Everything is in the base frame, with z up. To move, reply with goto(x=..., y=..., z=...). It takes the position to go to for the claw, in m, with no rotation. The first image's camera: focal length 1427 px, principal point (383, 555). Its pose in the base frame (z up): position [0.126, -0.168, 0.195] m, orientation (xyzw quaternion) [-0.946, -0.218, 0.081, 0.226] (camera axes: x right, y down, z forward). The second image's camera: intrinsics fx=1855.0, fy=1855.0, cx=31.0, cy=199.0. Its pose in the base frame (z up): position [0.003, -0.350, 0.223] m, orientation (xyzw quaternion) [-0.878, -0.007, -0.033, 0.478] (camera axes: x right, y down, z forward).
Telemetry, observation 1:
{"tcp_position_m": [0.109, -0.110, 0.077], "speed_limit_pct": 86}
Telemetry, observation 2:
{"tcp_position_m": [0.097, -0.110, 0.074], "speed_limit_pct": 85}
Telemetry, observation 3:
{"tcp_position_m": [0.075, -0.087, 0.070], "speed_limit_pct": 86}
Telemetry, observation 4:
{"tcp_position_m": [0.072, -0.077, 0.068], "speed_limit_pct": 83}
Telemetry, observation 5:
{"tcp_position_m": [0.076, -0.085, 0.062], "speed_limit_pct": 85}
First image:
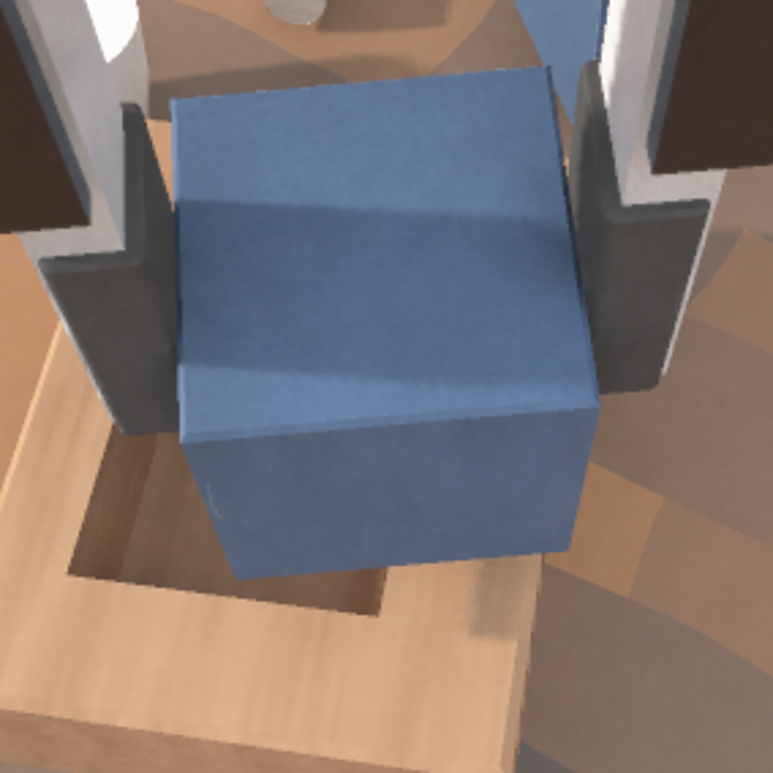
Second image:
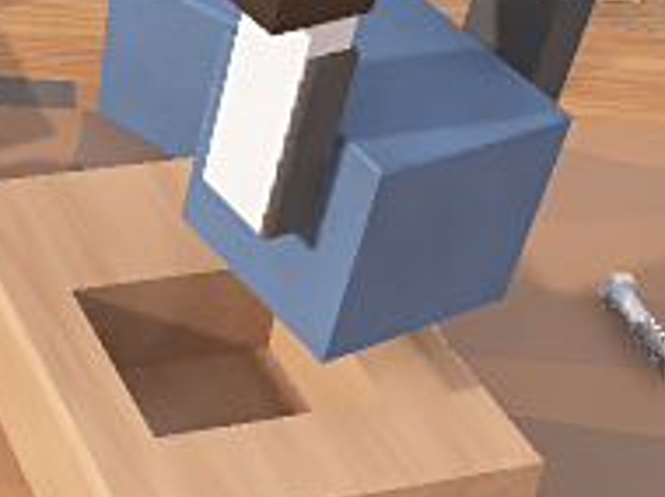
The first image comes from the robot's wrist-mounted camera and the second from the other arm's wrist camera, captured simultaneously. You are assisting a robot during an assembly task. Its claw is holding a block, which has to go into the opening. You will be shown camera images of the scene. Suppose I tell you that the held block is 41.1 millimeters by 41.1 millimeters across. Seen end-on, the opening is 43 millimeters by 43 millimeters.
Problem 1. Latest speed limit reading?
85%
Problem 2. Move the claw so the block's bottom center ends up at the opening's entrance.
goto(x=0.057, y=-0.090, z=0.047)
